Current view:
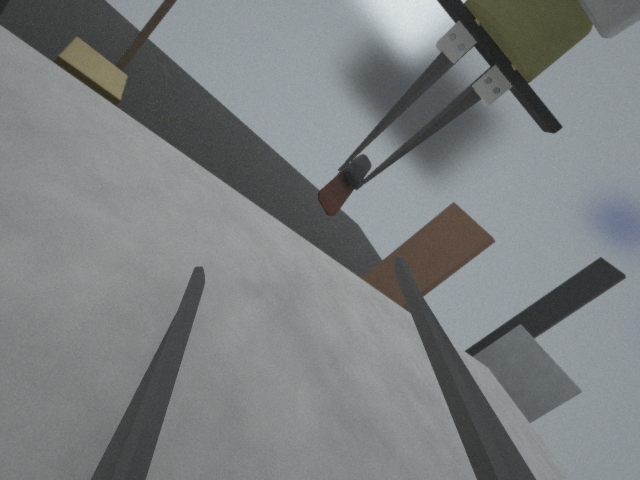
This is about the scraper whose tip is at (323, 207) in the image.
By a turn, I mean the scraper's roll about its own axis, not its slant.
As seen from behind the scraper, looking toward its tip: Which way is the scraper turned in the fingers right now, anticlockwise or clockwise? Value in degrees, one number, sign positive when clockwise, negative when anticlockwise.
-12
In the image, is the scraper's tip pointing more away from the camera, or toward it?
toward
